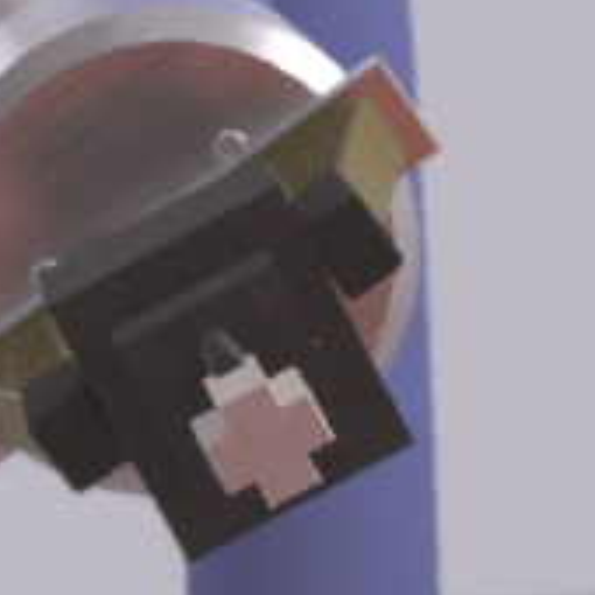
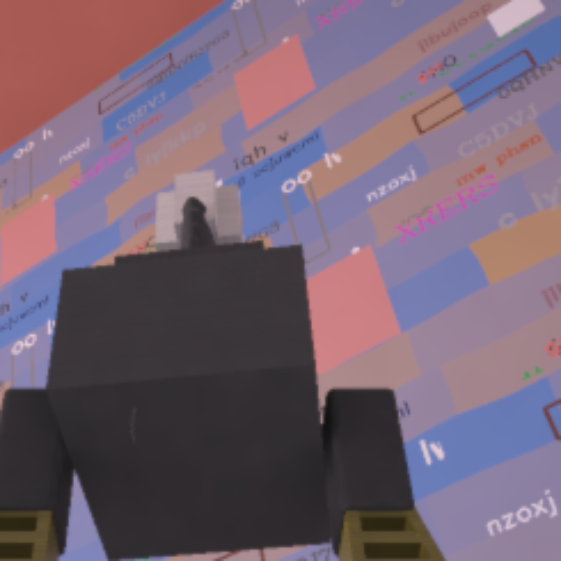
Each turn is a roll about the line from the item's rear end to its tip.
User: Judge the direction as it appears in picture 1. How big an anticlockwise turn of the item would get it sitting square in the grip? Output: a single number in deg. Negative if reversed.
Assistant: +8
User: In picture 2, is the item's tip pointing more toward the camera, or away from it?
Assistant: away
